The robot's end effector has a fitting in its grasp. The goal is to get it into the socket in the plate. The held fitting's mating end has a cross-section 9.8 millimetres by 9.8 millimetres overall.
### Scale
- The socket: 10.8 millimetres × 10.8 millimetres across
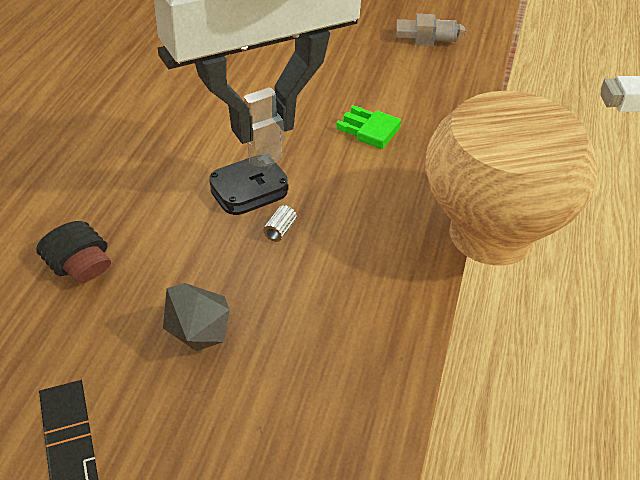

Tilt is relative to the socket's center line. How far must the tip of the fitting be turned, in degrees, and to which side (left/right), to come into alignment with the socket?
3 degrees, left
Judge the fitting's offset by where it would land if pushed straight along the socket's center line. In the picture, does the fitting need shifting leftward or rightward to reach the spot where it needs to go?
It needs shifting leftward.
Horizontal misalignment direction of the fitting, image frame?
right
